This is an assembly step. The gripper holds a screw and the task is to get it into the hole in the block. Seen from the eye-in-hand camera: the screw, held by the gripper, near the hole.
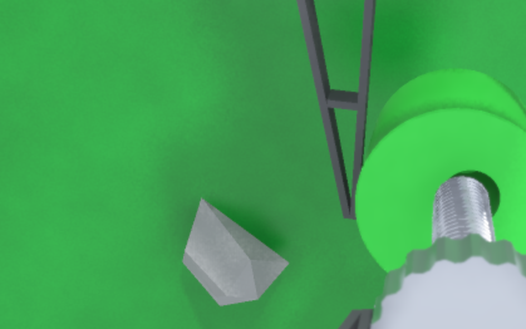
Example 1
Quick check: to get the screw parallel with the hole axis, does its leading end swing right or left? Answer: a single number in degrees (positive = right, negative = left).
0.0
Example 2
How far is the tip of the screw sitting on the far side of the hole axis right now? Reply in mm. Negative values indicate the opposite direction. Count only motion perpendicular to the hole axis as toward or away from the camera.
0
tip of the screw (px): [461, 201]
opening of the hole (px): [470, 198]
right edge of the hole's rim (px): [500, 196]
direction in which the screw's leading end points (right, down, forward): [-0.03, -0.34, 0.94]
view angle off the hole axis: 21.1°
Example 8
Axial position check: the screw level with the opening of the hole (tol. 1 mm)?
yes
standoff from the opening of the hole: 0 mm
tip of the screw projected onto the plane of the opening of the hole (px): [461, 200]
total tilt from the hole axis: 0.0°
